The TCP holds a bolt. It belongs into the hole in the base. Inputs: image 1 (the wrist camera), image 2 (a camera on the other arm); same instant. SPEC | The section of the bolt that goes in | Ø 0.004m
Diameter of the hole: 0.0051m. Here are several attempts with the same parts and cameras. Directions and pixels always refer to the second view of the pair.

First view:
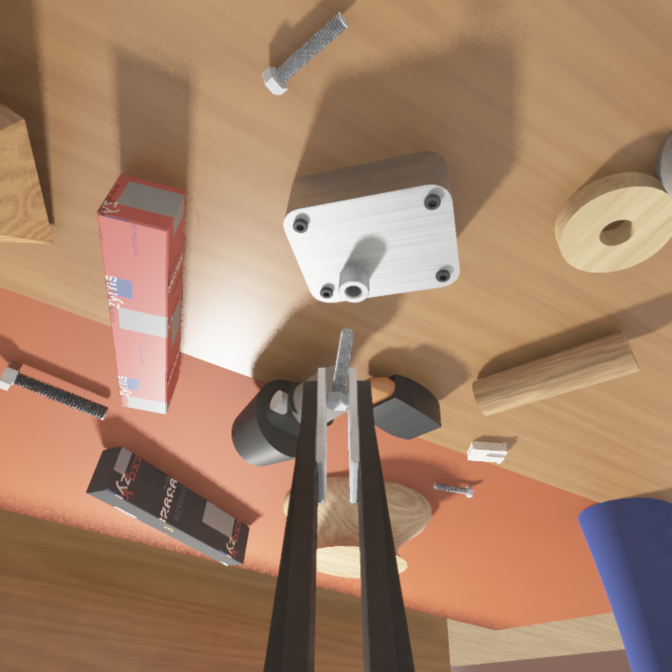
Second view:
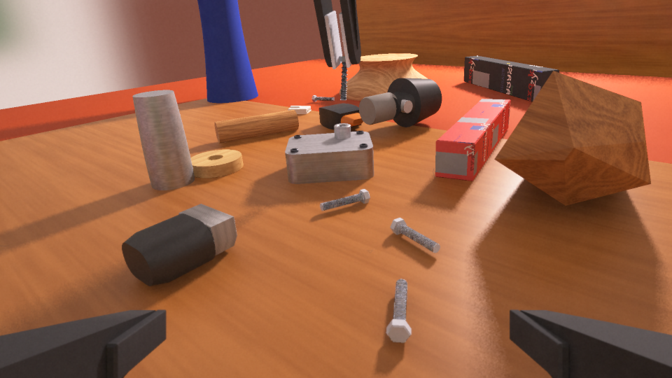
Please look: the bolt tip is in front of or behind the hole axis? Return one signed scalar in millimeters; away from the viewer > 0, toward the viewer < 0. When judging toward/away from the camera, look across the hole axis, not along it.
2.2
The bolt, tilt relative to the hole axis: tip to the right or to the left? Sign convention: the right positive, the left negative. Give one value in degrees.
-6
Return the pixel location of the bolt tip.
(343, 100)

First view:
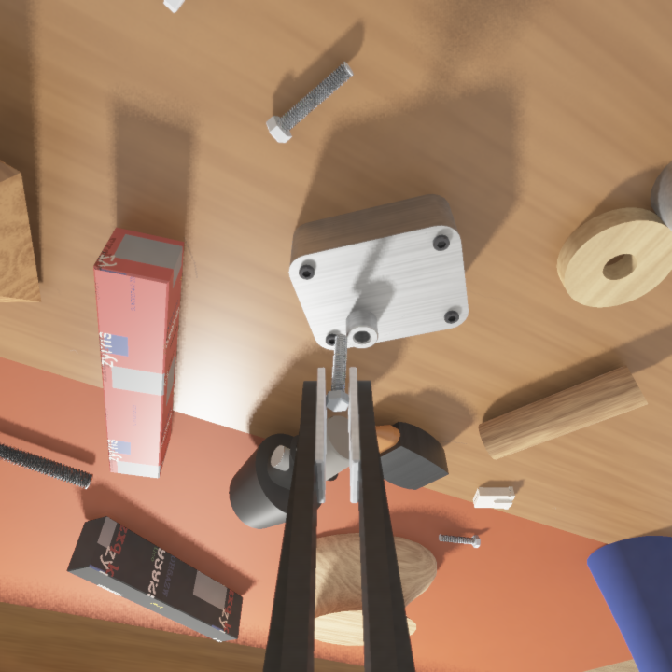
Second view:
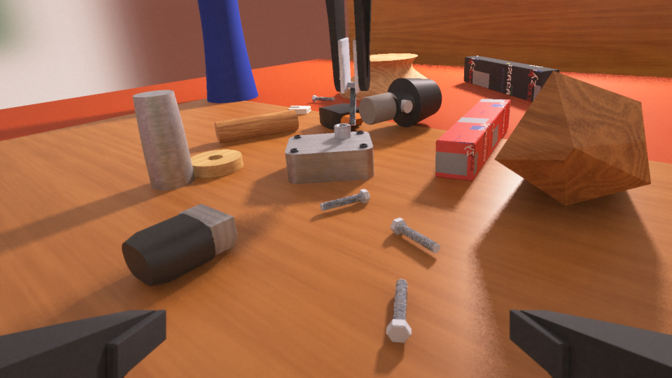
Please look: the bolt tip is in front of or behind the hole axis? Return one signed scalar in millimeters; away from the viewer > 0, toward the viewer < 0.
-1.8
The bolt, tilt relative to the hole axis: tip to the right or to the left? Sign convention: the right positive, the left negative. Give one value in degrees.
-4
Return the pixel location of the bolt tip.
(352, 124)

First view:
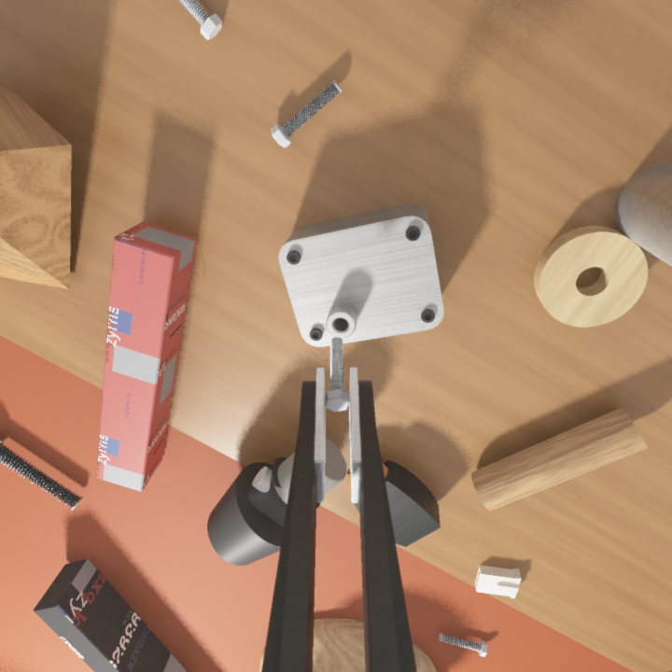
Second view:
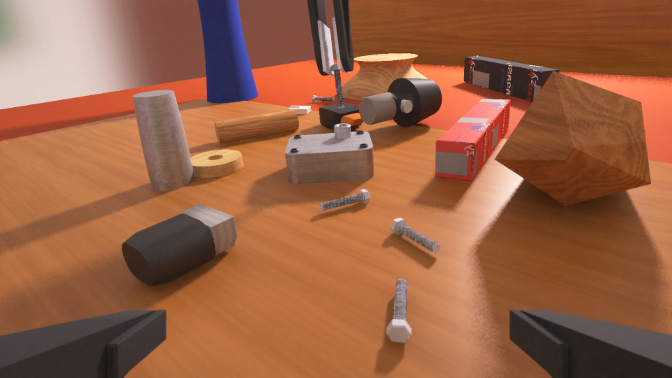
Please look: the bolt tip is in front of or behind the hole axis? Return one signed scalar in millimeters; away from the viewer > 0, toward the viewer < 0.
0.2
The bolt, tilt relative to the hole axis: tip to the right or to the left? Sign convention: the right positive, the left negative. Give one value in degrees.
3
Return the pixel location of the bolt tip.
(341, 107)

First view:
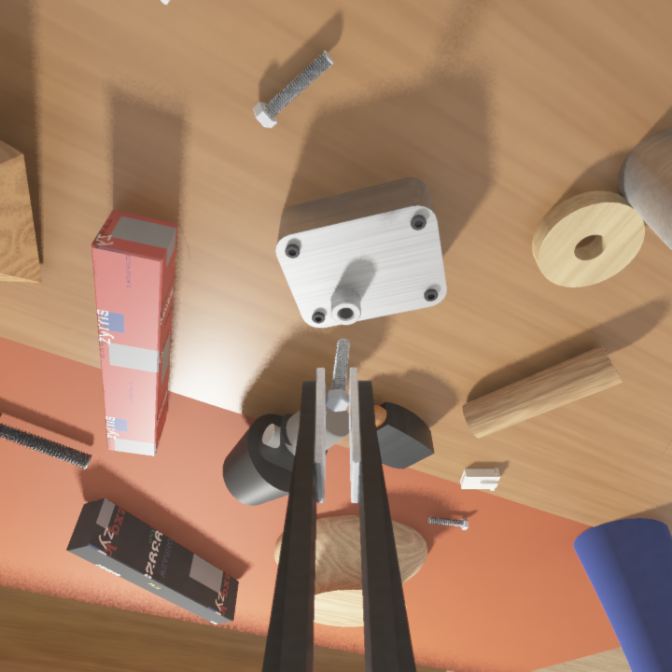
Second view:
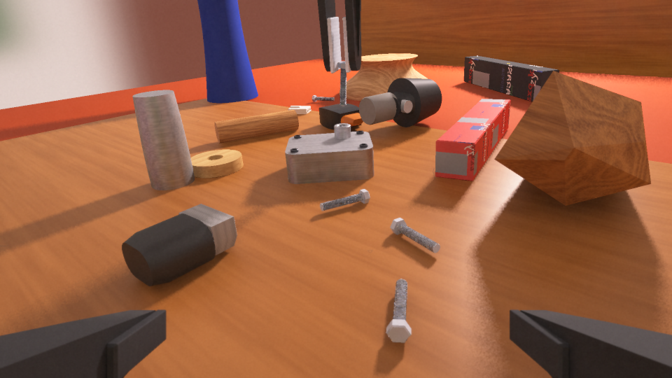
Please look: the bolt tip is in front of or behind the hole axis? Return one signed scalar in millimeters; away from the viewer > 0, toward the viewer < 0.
1.1
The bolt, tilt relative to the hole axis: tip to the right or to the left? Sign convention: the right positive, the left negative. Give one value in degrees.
-5
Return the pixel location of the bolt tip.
(342, 105)

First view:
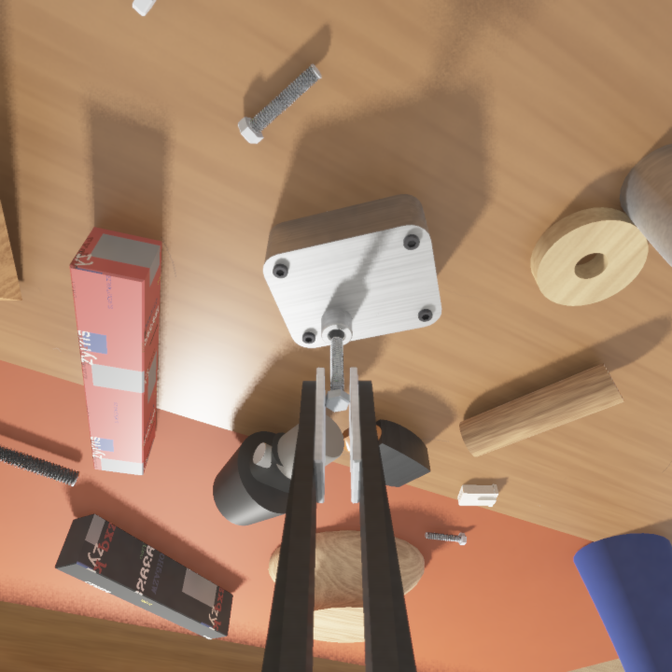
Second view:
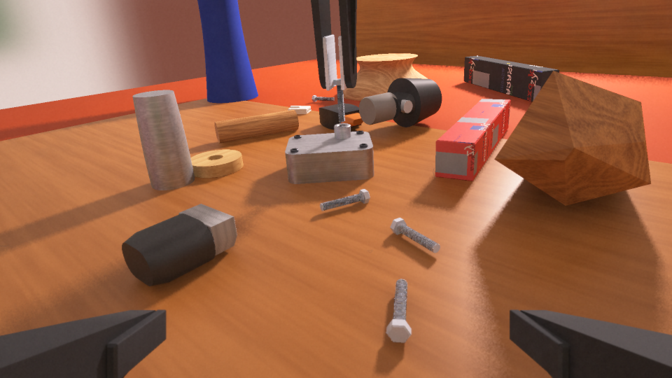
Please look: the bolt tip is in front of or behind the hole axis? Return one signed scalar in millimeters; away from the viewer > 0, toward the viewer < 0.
0.0
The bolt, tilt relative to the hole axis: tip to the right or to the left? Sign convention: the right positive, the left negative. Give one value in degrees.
0
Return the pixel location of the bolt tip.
(341, 121)

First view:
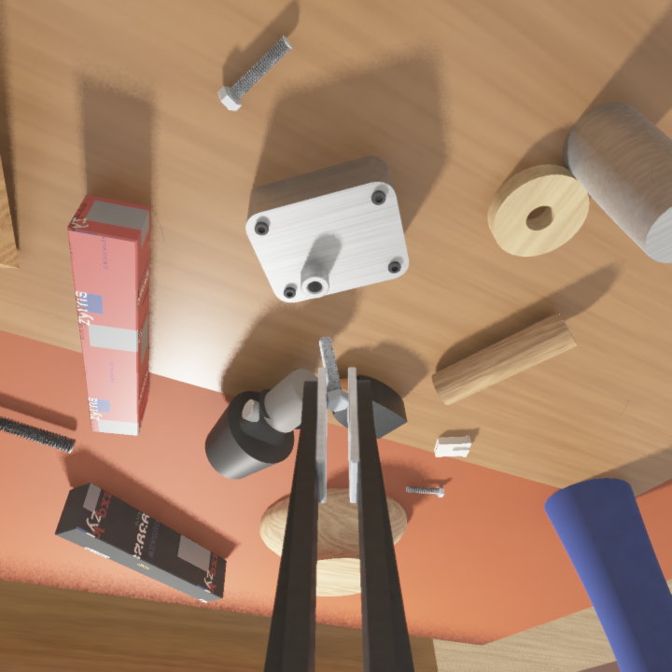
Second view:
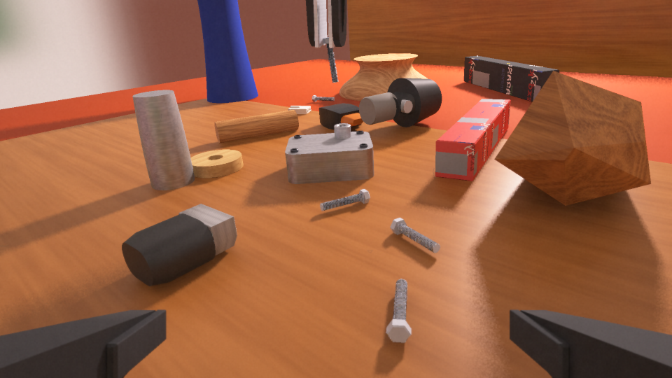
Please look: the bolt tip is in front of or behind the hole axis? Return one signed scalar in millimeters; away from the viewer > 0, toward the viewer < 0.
0.5
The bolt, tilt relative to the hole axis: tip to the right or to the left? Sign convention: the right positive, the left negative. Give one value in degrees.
5
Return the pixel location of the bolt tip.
(335, 82)
